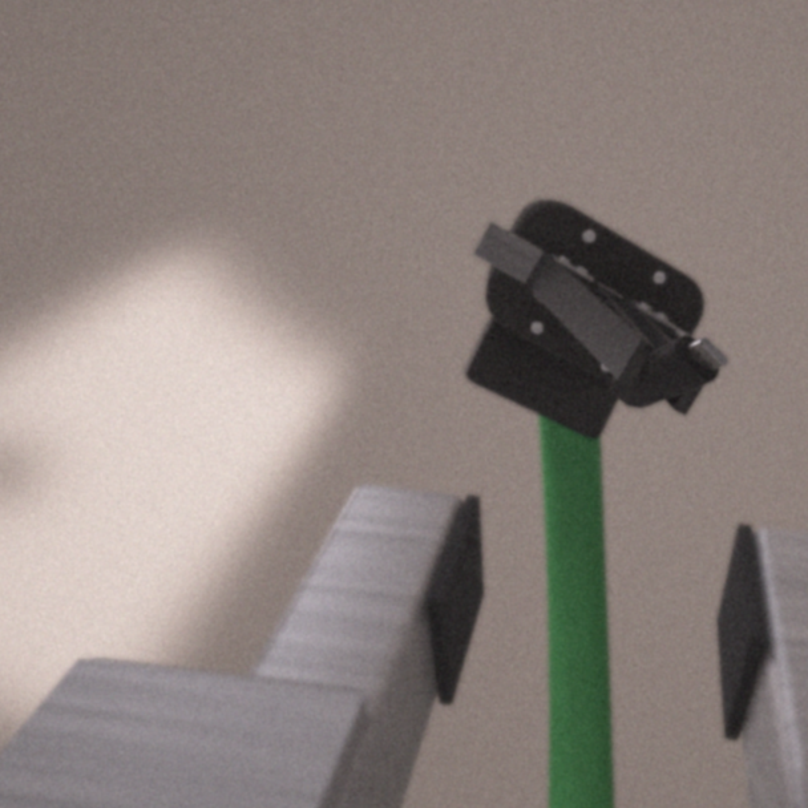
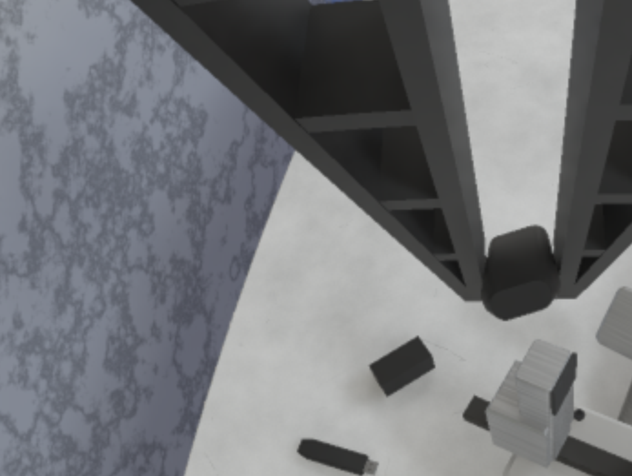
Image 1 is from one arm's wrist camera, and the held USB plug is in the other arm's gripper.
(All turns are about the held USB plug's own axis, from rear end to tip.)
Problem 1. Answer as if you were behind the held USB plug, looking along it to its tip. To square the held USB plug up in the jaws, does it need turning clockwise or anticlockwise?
clockwise
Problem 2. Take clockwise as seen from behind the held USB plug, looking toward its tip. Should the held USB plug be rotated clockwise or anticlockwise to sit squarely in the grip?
clockwise
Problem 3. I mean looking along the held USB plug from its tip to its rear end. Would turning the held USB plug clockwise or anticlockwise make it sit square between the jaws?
anticlockwise
